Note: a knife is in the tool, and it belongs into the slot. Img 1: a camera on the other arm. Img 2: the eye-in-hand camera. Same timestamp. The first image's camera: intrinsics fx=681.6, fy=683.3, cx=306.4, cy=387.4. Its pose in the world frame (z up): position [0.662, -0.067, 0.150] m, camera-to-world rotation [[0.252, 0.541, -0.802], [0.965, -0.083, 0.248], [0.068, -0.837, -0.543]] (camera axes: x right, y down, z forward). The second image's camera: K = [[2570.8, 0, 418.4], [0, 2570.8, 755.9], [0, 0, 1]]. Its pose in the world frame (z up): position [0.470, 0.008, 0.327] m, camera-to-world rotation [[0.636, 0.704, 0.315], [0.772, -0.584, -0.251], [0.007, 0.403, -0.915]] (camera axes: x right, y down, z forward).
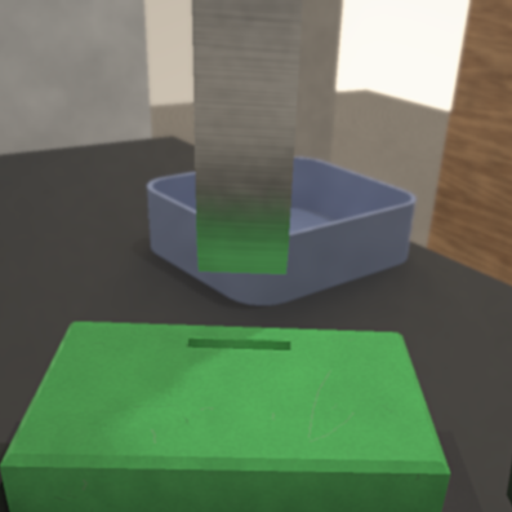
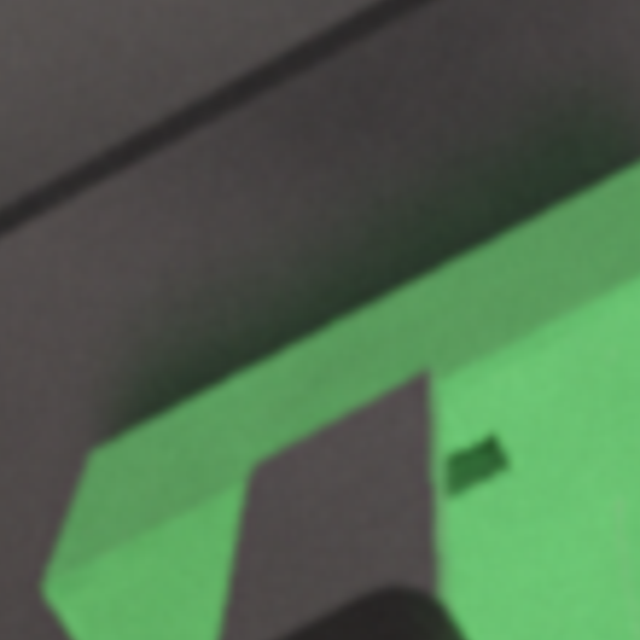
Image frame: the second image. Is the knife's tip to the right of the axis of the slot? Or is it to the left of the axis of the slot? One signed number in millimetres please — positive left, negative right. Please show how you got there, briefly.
Tip at [343, 419], slot at [406, 499]
Gap along the axis ≈ 11.0 mm
Pushed straight in, it lands at [345, 388]
Its miss has a component of 63.9 px left
Scale that way ≈ 9.91 px/mm
Offset = 63.9 / 9.91 = 6.4 mm
Answer: +6.4
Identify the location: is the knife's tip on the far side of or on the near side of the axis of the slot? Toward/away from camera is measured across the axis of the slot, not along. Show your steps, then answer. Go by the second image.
The second image: tip at [343, 419], slot at [406, 499]
The first image: tip at [242, 271], slot at [239, 343]
Let g be the gap along the axis, d the offset away from the second image's camera, and s the offset to the right in the second image
s ≈ -6.4 mm
In the second image it looks -7.7 mm out along the axis: 0.31 g + 0.95 d + 0.04 s = -7.7
In the first image it looks 16.0 mm out along the axis: 0.87 g - 0.42 d - 0.25 s = 16.0
Solving: g = 11.0 mm, d = -11.4 mm
Answer: near side
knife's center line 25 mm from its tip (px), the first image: [244, 158]
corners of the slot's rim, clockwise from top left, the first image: [188, 337], [290, 340], [291, 349], [187, 346]
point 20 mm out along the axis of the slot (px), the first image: [241, 256]
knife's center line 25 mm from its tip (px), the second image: [338, 500]
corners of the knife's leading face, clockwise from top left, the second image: [253, 462], [430, 366], [435, 375], [258, 471]
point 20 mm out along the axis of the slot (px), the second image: [407, 565]
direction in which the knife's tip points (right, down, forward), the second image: [-0.01, -0.40, 0.92]
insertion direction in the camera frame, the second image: [-0.01, -0.40, 0.92]
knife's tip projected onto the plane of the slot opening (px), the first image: [241, 315]
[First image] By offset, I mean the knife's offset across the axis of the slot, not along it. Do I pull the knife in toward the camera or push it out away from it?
Pull it in toward the camera, 13.1 mm.
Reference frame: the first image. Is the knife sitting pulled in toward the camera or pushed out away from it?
Pushed out away from the camera, 13.1 mm.
